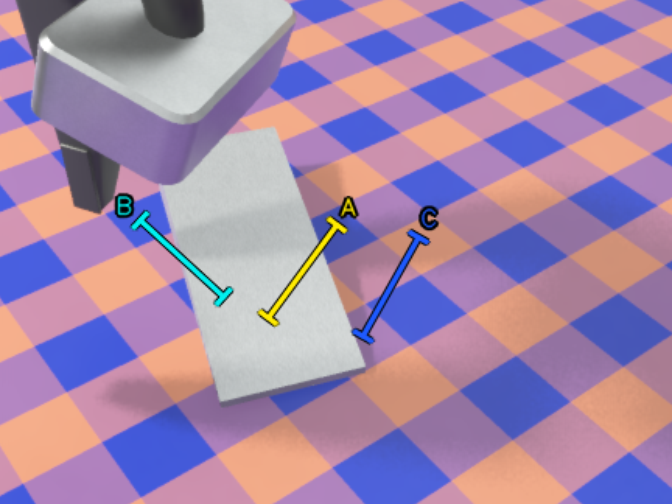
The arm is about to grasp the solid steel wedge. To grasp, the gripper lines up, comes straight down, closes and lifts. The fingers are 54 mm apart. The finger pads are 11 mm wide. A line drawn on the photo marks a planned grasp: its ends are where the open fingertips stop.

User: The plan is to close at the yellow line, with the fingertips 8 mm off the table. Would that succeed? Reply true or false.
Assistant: false
